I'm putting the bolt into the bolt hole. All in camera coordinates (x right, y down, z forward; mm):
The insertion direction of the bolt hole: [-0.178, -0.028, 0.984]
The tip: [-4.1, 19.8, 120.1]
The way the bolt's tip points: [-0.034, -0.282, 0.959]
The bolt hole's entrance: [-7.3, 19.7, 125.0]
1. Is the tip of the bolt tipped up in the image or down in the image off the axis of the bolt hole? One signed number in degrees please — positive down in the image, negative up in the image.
-15
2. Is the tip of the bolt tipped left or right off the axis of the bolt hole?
Right
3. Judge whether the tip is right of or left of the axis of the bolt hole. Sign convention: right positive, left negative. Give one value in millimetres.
2
